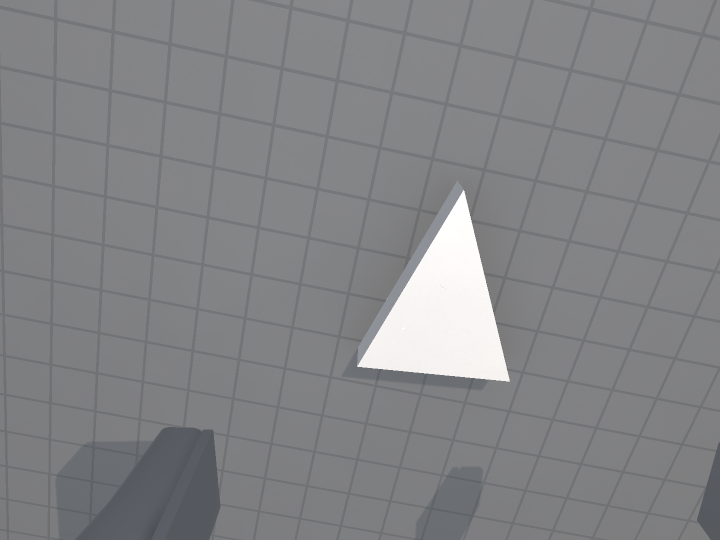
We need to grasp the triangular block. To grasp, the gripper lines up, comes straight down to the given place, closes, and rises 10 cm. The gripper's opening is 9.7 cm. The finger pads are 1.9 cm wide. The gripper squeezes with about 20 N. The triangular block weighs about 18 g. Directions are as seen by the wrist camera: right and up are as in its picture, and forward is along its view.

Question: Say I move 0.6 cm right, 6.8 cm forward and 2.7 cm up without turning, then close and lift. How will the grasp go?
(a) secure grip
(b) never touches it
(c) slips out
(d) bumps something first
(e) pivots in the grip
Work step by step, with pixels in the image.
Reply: Open fingertips: (291, 309) and (594, 315)
Their height above the table: 0.8 cm
Way in: clear.
The fingers overlap it by 0.5 cm from their tips.
Width at the pads: 4.1 cm
Once gripped, the pads press on it about 20° from head-on.
Weight: about 18 g
Center of mass: (440, 308), 0.1 cm horizontally from the middle of where it's gripped
The pads can hold that.
Answer: a

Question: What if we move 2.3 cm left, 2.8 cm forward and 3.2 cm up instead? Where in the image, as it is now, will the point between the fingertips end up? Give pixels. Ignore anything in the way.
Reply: (346, 304)

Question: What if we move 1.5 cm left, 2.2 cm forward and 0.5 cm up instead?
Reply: (382, 420)

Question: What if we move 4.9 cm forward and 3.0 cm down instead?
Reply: (429, 516)

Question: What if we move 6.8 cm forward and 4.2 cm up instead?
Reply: (422, 266)

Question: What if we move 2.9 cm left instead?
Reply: (314, 474)

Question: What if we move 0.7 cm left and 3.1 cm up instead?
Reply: (422, 317)

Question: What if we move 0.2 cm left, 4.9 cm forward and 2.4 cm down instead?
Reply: (421, 496)
